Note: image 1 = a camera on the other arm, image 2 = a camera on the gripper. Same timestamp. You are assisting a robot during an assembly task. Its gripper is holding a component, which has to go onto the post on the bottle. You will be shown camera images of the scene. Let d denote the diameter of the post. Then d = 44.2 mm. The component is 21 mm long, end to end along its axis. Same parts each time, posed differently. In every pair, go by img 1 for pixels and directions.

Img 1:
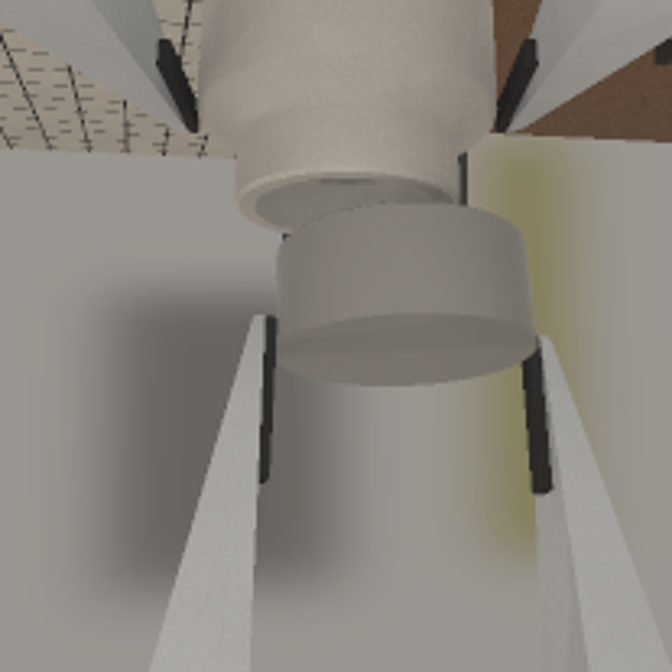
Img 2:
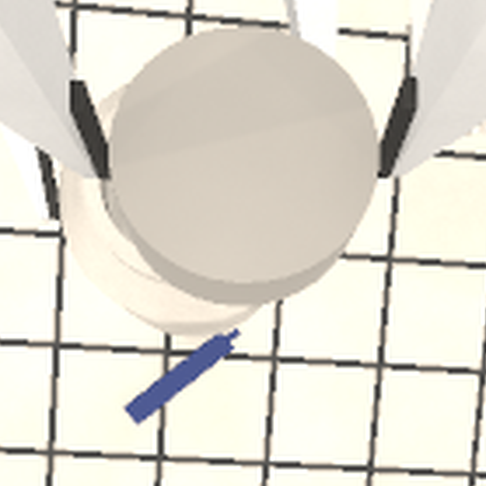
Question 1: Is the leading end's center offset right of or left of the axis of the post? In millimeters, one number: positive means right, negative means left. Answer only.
10.6
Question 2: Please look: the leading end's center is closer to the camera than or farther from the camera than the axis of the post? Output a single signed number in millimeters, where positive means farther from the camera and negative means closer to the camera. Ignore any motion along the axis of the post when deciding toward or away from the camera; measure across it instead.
6.2
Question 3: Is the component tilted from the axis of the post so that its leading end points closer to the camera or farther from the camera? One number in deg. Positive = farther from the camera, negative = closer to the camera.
8
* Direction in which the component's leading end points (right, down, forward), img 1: [-0.02, -0.92, 0.39]

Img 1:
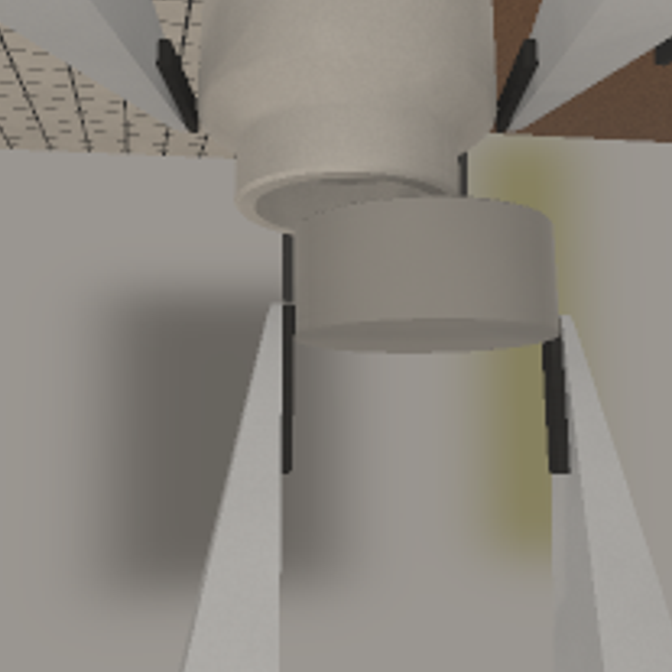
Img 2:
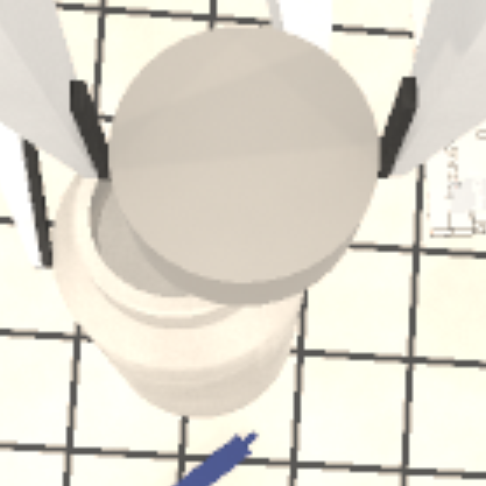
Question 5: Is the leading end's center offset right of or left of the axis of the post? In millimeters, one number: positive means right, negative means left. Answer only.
14.6
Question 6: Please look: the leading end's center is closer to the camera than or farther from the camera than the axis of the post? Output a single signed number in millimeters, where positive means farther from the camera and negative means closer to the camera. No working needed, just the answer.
-0.3
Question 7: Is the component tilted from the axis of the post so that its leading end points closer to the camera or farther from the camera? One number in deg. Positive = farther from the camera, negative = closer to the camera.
-2
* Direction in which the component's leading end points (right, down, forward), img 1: [0.00, -0.97, 0.23]

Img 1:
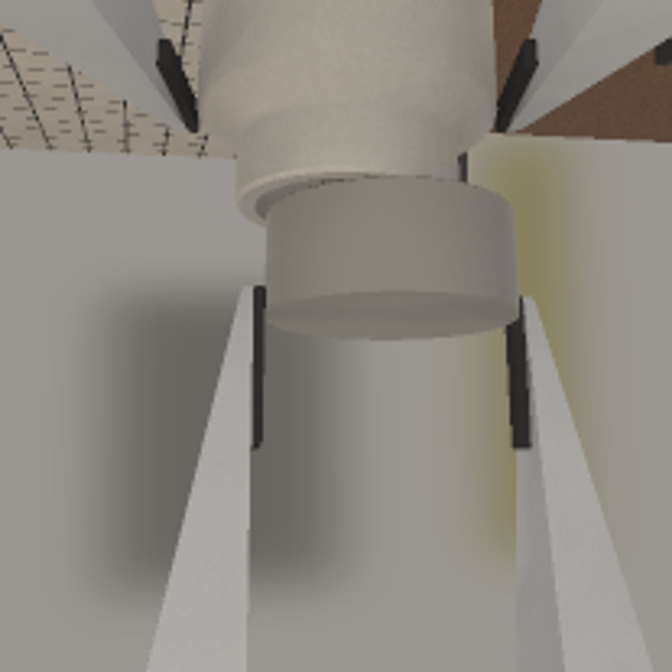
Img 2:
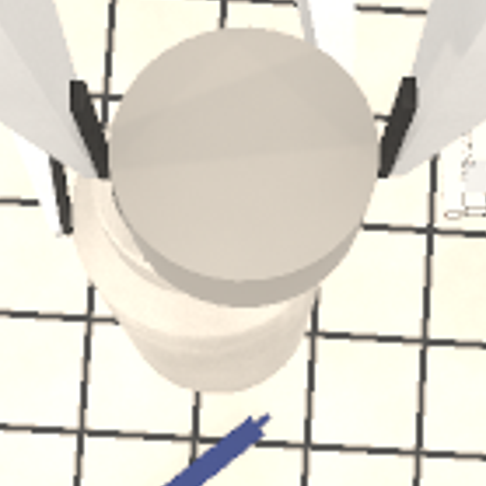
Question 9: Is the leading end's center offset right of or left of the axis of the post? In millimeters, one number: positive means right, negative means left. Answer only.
8.5
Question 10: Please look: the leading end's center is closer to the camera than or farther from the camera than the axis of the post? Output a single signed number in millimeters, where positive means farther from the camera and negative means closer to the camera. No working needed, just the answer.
5.1
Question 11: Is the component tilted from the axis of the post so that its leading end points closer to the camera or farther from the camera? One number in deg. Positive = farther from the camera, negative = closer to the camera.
0
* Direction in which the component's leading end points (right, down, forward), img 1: [0.00, -0.96, 0.27]

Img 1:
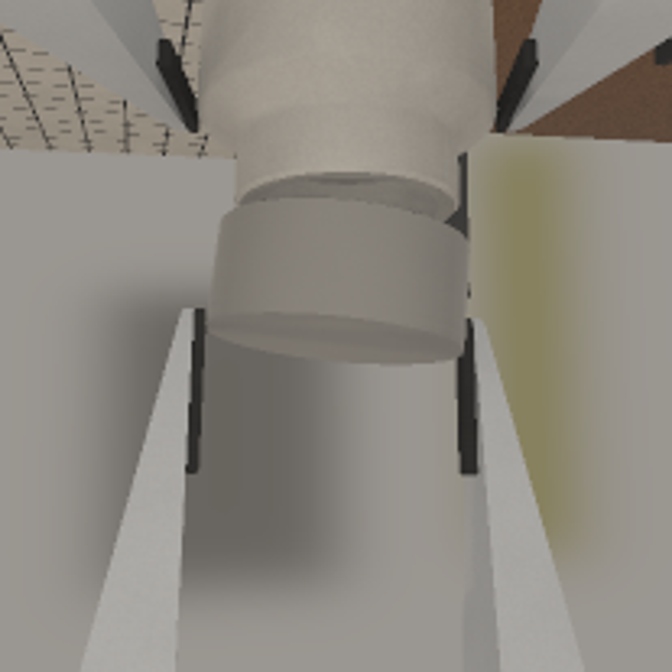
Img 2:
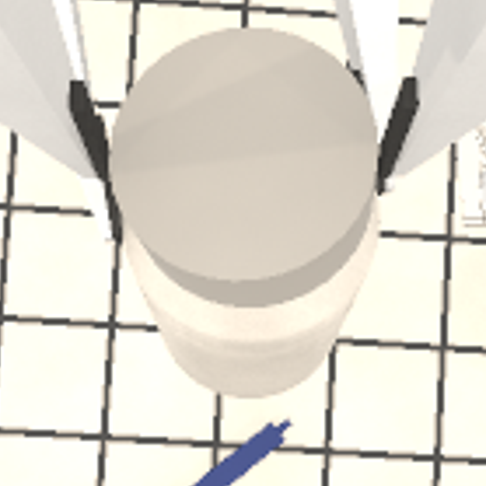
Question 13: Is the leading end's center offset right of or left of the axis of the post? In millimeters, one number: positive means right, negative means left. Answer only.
-0.5
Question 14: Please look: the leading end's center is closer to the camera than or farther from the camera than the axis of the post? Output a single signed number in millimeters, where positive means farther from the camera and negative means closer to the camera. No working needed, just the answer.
3.4
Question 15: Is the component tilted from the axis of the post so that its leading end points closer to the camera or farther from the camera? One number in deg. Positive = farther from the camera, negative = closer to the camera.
1
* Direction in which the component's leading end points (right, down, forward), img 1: [0.10, -0.96, 0.28]

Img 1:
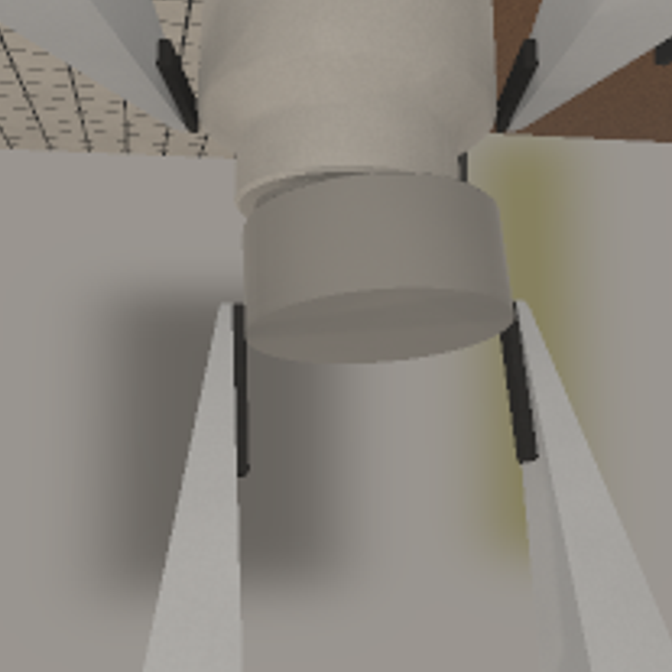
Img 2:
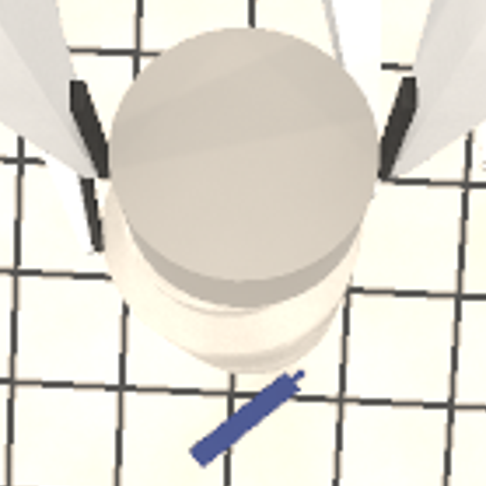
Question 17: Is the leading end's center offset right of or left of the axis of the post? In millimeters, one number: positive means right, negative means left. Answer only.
4.7
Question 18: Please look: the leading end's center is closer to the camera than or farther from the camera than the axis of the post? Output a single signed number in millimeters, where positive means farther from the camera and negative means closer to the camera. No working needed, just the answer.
-1.1
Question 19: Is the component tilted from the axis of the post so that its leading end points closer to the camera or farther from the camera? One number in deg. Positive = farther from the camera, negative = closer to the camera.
6
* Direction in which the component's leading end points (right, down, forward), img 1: [-0.07, -0.93, 0.36]
